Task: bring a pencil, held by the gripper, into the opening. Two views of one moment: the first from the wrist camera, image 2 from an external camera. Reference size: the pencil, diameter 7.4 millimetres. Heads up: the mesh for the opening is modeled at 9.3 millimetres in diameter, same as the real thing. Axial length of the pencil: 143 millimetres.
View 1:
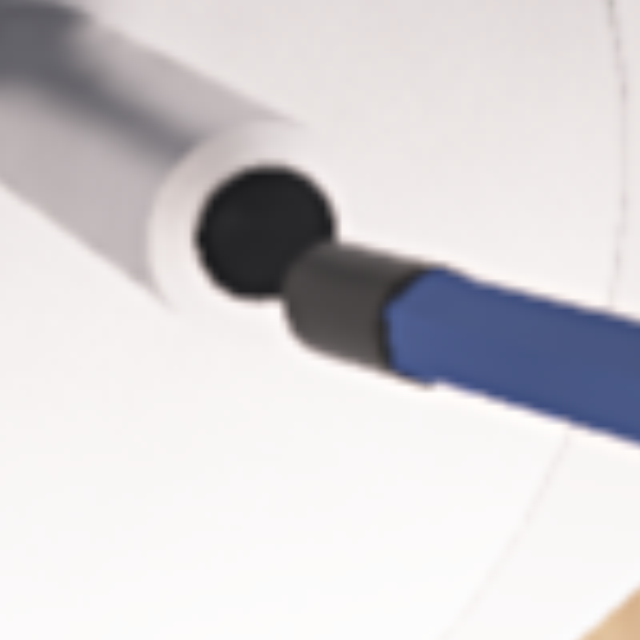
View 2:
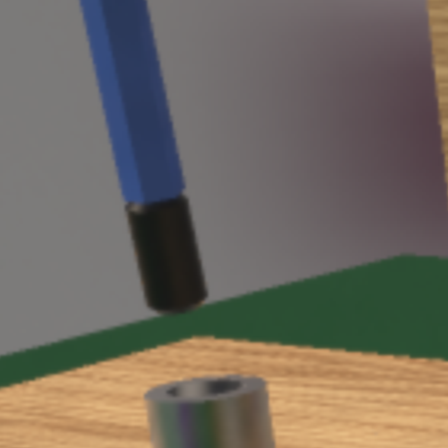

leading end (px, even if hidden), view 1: x=331, y=297
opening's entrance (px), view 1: x=266, y=234
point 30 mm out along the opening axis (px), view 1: x=435, y=337
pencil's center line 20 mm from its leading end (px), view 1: x=490, y=342
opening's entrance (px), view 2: x=205, y=388
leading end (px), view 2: x=178, y=307
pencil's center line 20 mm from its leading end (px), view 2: x=144, y=148
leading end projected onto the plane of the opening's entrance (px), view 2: x=190, y=387
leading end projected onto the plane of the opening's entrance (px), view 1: x=279, y=264
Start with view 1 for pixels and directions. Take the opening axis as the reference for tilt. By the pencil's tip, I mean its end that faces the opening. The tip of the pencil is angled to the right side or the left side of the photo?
It is angled to the left side.
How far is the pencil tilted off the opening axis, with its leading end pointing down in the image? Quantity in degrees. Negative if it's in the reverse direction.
3.6
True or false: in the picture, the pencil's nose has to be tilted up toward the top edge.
True
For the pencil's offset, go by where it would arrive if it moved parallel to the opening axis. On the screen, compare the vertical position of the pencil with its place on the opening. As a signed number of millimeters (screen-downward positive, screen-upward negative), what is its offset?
+2.1 mm
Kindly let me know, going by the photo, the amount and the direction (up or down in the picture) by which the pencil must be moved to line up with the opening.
Up, 2.1 mm
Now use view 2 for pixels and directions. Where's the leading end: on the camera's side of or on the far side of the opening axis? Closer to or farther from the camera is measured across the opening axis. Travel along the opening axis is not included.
far side
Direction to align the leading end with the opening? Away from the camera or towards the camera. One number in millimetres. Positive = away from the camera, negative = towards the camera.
-1.3
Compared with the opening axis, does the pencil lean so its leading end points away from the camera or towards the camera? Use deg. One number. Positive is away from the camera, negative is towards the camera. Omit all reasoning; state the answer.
7.4
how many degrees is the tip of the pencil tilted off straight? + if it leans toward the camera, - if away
-7.4°
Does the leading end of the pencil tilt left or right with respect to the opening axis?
right
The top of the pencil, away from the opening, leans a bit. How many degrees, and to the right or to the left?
3.6° to the left
